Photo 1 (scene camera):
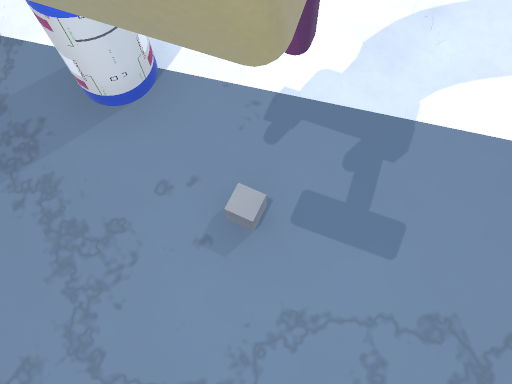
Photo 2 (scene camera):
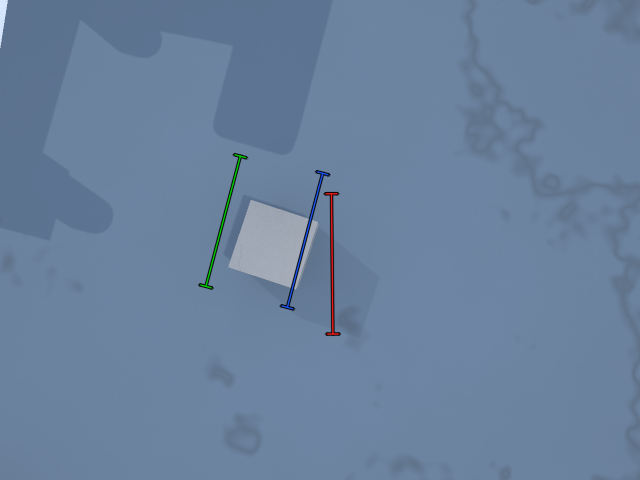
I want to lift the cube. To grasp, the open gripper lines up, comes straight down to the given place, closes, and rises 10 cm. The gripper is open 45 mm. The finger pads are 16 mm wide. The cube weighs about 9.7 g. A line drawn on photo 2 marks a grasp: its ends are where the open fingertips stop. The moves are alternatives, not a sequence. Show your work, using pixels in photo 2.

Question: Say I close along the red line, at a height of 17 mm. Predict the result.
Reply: Open fingertips: (331, 193) and (332, 334)
Way in: clear.
The fingers overlap it by 6 mm from their tips.
They only catch its edge, so the first finger pushes it aside.
Answer: A finger catches its edge, and pushes it aside.

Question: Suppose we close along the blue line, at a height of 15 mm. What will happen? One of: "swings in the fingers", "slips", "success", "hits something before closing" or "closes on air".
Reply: Open fingertips: (287, 307) and (322, 173)
Way in: clear.
The fingers overlap it by 7 mm from their tips.
Width at the pads: 21 mm
Once gripped, the pads press on it head-on.
Weight: about 9.7 g
Center of mass: (276, 245), 8 mm horizontally from the middle of where it's gripped
The pads can hold that.
Answer: success
